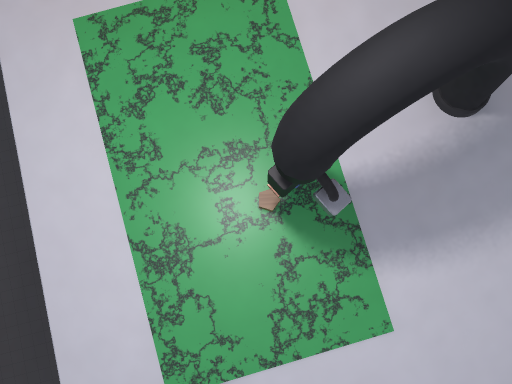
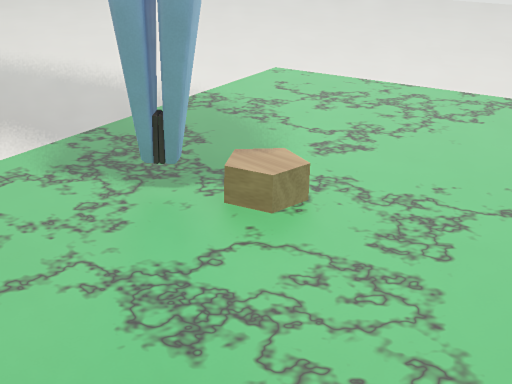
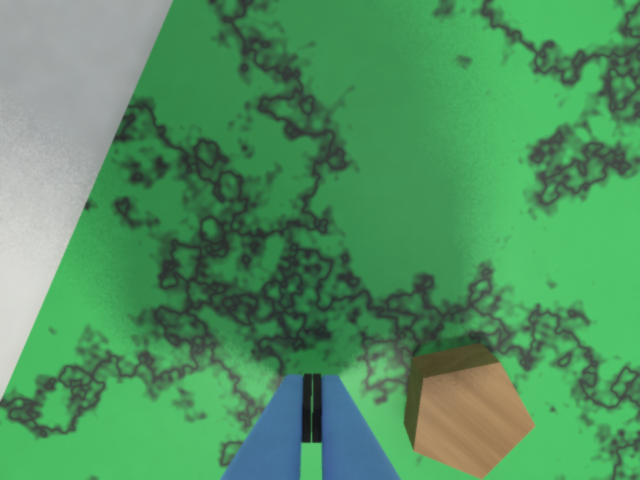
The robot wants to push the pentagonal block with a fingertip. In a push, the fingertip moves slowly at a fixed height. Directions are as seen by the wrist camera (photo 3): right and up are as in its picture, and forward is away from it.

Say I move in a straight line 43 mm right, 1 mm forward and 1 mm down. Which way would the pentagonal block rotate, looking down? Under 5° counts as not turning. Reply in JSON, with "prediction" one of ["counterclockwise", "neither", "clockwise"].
{"prediction": "clockwise"}
